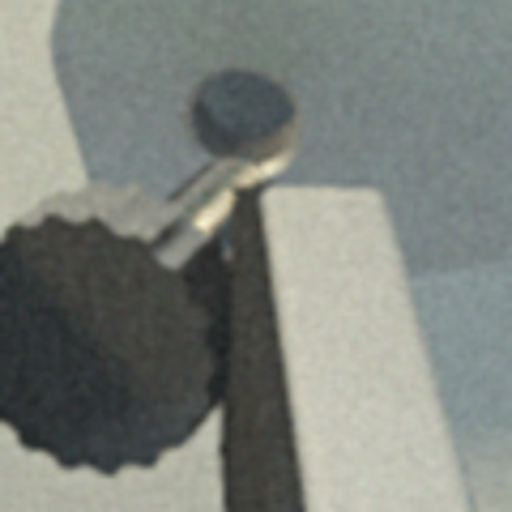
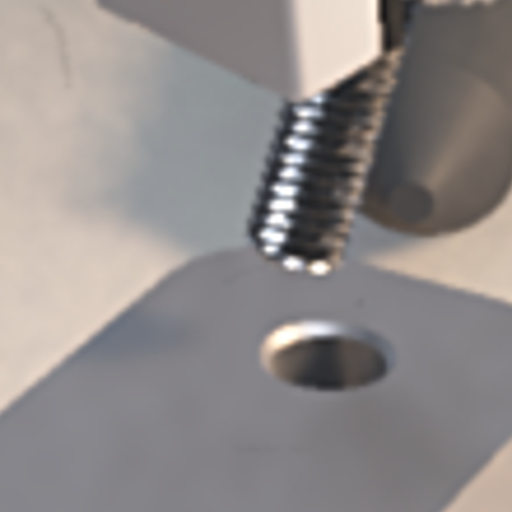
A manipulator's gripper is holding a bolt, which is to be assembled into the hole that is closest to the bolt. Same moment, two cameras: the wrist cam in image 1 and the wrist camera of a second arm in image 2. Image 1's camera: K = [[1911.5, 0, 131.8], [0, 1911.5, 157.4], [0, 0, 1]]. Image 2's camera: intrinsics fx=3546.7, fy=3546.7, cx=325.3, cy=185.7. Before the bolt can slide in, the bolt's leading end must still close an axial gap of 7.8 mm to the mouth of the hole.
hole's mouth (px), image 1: (243, 123)
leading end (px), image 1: (236, 202)
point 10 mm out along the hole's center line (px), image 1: (230, 173)
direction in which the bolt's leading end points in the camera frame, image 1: [0.38, -0.29, 0.88]
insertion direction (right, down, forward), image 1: [0.15, -0.42, 0.90]
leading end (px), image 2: (292, 251)
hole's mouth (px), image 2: (328, 355)
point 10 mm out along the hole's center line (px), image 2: (331, 239)
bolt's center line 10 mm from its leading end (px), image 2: (327, 131)
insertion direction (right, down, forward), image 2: [-0.02, 0.89, 0.45]
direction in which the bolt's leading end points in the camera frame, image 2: [-0.26, 0.90, 0.35]
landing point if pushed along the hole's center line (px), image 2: (291, 340)
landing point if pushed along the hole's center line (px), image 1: (246, 162)
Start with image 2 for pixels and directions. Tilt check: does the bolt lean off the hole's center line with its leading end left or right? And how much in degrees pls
left, 14°
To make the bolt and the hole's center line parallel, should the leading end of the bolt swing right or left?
right
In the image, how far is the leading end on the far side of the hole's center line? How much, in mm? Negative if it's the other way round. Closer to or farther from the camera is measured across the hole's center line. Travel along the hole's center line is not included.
2
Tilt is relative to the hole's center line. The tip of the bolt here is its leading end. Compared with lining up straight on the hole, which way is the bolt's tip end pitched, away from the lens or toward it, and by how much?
Toward the lens, 6°
